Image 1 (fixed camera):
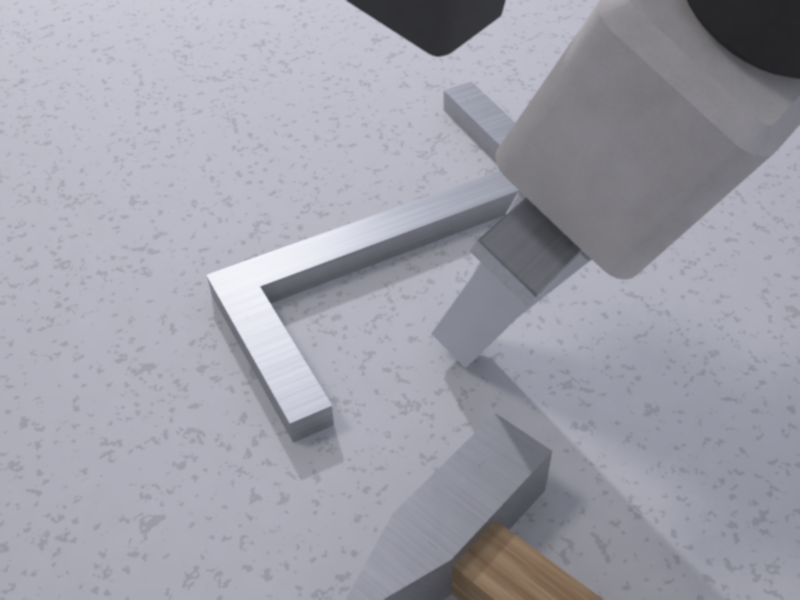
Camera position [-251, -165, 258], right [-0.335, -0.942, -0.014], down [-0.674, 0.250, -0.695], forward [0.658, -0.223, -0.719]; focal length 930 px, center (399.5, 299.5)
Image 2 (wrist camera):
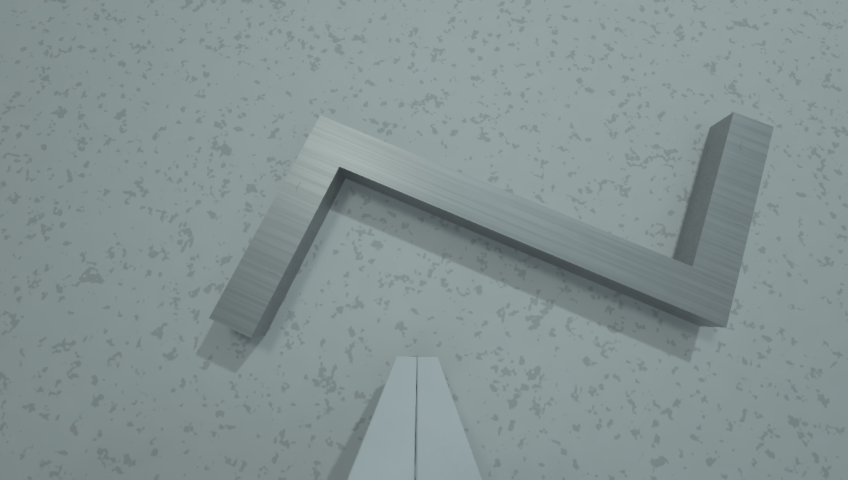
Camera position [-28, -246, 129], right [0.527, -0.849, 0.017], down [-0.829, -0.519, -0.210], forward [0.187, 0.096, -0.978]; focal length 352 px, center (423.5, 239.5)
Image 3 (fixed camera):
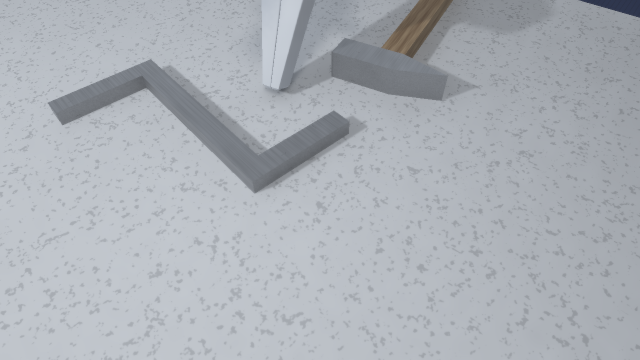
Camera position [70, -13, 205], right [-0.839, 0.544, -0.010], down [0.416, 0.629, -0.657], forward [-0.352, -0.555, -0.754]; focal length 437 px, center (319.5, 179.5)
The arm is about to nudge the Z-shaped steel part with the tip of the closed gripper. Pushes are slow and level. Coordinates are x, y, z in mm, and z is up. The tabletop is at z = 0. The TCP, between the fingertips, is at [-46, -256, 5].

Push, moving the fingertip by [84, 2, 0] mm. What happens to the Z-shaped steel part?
It slides along with almost no turn.

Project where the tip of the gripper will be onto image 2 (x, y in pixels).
[529, 174]

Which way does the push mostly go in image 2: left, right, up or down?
up

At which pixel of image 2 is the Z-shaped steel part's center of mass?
[508, 219]

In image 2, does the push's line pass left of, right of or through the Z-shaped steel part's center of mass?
Through it

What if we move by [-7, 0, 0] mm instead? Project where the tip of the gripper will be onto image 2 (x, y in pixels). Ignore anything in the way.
[405, 396]

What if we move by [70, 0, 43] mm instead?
[564, 155]
